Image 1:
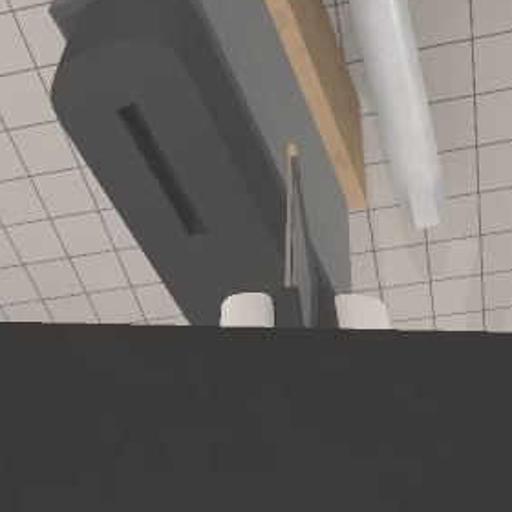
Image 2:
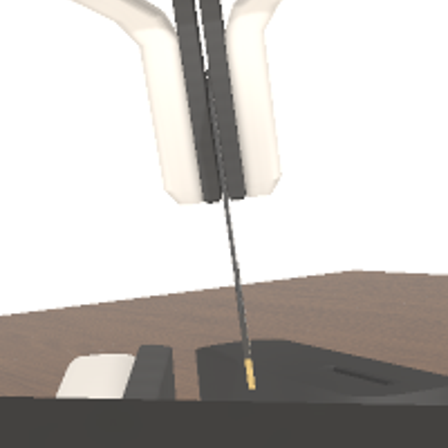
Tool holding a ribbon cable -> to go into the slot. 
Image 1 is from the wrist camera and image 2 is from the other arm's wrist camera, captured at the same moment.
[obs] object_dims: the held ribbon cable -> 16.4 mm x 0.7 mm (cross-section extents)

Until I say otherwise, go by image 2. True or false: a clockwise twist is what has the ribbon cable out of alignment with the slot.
True
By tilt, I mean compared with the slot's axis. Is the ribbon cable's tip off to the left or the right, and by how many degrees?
The right, 2°
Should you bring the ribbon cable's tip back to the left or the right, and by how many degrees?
The left, 2°
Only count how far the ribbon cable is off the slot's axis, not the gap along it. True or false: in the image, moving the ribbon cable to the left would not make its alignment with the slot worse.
False
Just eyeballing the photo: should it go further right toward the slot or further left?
It should go further right.
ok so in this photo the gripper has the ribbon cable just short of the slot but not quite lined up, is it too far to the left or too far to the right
too far to the left
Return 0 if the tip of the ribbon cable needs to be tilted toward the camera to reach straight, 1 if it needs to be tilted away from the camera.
0
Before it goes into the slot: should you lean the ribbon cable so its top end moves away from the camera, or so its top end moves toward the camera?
away
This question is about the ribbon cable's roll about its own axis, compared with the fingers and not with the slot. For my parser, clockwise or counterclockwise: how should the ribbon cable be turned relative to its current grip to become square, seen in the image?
clockwise
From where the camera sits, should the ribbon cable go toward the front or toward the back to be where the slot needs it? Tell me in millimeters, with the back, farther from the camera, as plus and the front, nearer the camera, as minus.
-3 mm
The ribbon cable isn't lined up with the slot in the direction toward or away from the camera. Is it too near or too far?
Too far
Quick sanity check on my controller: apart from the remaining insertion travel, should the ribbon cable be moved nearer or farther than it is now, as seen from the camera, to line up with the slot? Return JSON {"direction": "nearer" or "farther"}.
{"direction": "nearer"}
